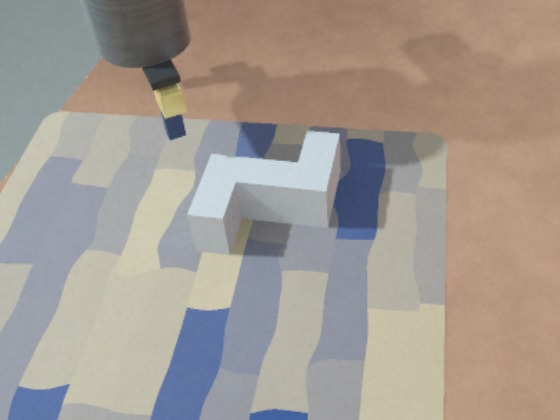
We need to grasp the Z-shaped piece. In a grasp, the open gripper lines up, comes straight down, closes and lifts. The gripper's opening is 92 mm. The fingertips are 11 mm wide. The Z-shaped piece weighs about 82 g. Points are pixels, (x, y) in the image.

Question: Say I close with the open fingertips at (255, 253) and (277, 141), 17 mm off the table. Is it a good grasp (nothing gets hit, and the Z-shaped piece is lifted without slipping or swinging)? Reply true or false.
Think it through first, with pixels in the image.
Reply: Way in: clear.
The fingers overlap it by 16 mm from their tips.
Width at the pads: 21 mm
Once gripped, the pads press on it head-on.
Weight: about 82 g
Center of mass: (269, 190), 1 mm horizontally from the middle of where it's gripped
The pads can hold that.
Answer: true
